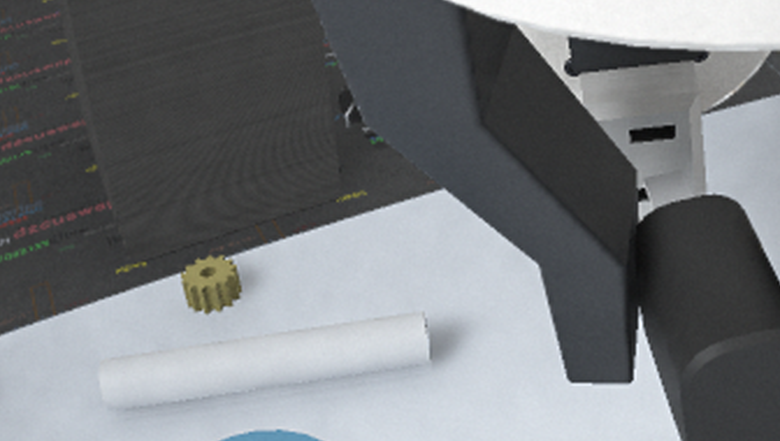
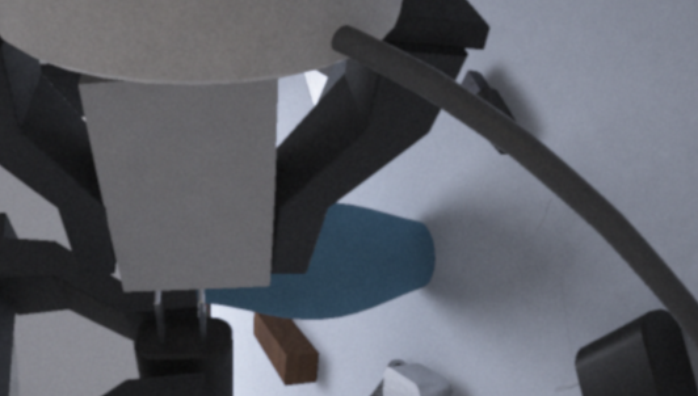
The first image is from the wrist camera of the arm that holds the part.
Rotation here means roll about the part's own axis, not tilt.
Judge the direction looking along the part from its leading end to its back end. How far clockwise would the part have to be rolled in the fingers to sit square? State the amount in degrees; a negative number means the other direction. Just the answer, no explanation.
-5

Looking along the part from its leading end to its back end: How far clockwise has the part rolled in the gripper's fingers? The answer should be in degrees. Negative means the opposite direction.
+5

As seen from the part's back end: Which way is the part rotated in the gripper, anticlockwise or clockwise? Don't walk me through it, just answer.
anticlockwise
